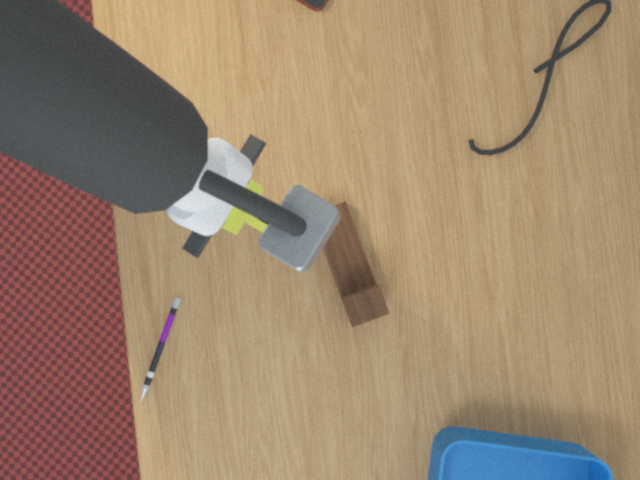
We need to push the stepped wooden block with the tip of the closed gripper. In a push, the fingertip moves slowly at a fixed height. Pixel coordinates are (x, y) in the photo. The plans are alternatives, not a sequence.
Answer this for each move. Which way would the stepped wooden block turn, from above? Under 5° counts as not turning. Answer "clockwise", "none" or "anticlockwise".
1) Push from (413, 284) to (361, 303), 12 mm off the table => clockwise
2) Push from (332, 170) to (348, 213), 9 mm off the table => none
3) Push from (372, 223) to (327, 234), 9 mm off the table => anticlockwise
